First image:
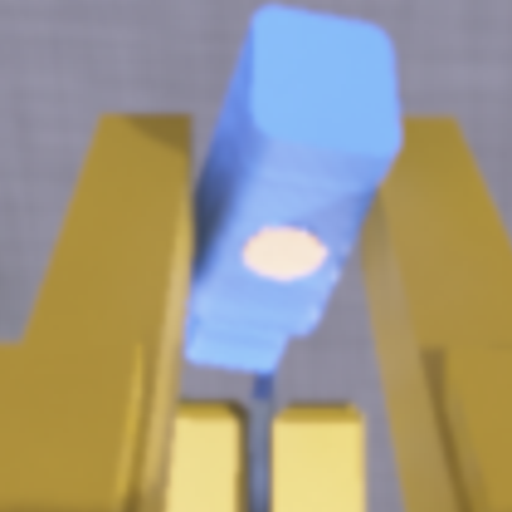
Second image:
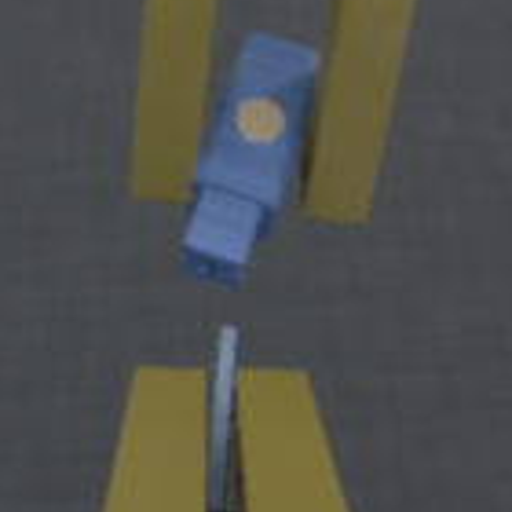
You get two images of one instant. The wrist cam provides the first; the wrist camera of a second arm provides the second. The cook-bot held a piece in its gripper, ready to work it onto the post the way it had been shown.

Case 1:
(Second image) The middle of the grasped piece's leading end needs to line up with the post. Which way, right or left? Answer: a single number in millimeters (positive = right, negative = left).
+4.5
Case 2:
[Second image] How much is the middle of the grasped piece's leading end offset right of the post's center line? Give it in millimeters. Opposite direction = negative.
-4.5
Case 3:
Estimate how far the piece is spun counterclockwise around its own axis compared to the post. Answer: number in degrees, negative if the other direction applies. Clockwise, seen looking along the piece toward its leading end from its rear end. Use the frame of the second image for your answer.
+10
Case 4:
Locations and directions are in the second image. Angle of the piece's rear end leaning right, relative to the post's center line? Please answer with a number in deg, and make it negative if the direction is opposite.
+14
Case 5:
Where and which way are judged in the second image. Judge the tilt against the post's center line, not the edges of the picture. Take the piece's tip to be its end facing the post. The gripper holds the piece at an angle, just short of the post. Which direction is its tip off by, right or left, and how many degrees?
Left, 14 degrees
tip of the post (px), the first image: (264, 376)
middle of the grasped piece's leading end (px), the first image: (231, 309)
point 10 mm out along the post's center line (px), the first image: (265, 328)
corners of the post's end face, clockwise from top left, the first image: (260, 352), (278, 355), (269, 401), (251, 398)
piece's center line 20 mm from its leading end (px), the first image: (269, 214)
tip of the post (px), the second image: (230, 334)
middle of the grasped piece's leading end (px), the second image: (210, 268)
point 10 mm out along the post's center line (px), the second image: (234, 277)
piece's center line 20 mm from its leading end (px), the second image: (244, 170)
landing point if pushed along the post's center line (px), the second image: (203, 334)
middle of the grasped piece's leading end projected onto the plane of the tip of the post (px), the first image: (231, 366)
